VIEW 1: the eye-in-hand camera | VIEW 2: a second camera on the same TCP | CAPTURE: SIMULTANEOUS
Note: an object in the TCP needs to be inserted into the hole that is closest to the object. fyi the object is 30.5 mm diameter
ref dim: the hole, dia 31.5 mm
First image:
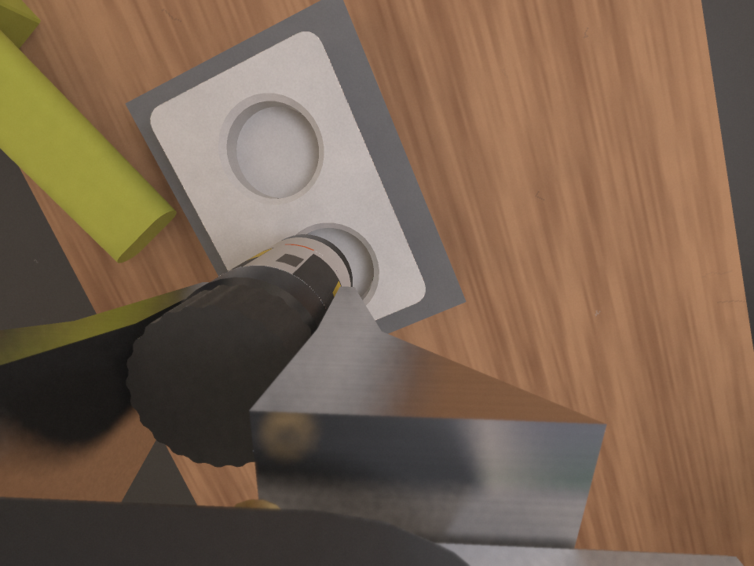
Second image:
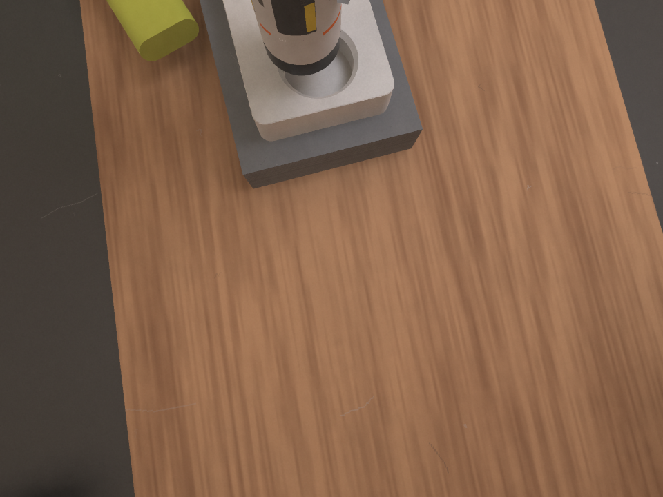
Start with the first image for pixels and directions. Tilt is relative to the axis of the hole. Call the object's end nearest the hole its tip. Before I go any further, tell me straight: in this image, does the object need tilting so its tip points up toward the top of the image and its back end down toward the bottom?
No
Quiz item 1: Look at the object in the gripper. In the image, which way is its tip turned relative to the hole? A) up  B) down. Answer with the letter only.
A
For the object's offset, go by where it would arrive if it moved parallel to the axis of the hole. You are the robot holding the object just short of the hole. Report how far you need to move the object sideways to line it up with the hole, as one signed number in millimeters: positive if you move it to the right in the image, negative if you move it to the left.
+6 mm
